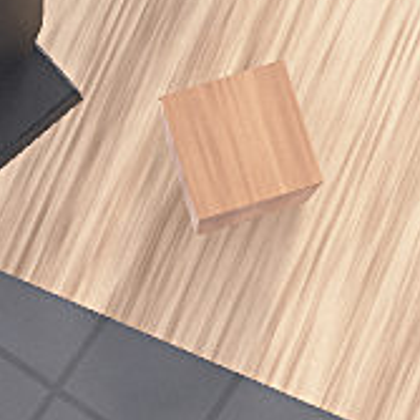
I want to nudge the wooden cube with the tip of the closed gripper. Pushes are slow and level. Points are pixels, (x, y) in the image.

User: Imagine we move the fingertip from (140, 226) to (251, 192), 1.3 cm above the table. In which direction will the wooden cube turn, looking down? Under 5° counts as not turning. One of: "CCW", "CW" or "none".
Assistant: CCW
